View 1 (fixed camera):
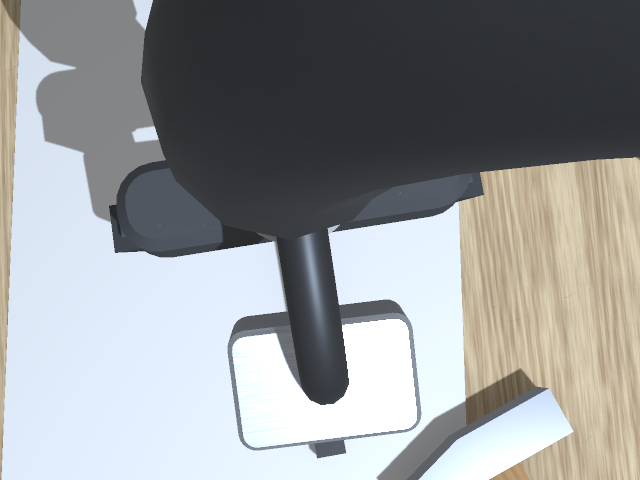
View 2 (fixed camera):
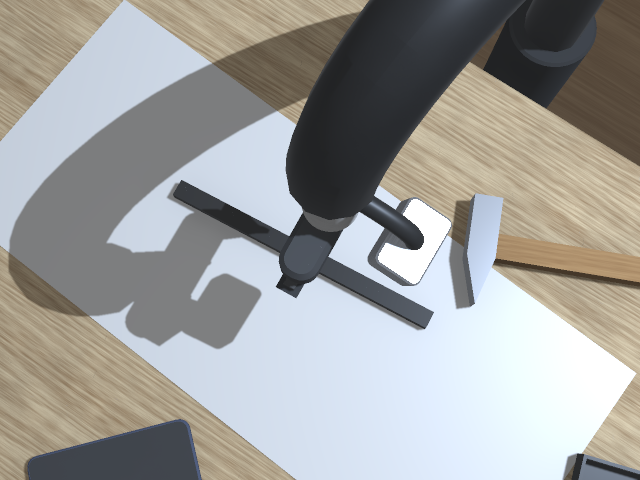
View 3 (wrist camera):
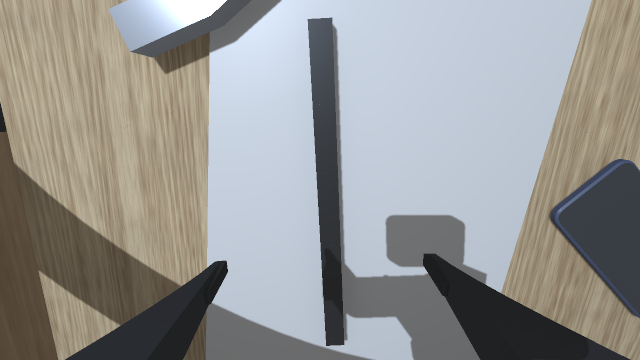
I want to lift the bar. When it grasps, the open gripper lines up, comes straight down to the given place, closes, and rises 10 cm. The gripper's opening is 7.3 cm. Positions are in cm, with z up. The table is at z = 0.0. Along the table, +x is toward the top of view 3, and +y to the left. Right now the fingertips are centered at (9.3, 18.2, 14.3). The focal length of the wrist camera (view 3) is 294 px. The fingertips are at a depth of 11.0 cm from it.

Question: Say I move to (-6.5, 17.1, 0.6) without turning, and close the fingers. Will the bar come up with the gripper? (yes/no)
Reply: yes
